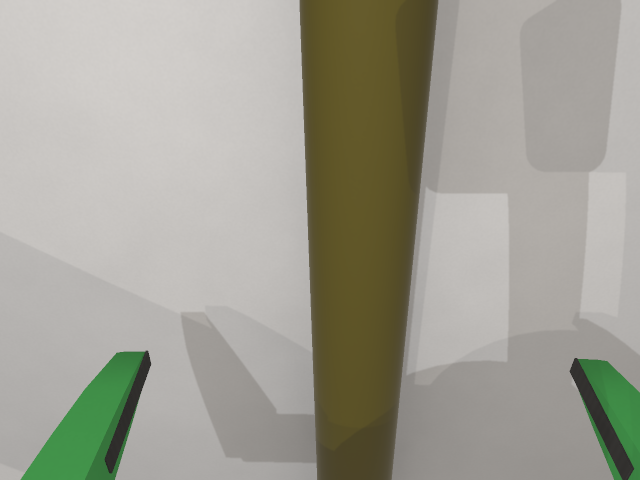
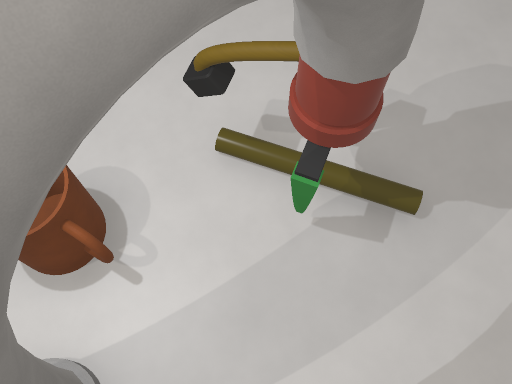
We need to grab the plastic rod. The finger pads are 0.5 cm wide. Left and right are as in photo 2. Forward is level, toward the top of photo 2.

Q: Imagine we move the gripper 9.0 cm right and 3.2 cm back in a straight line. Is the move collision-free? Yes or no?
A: Yes
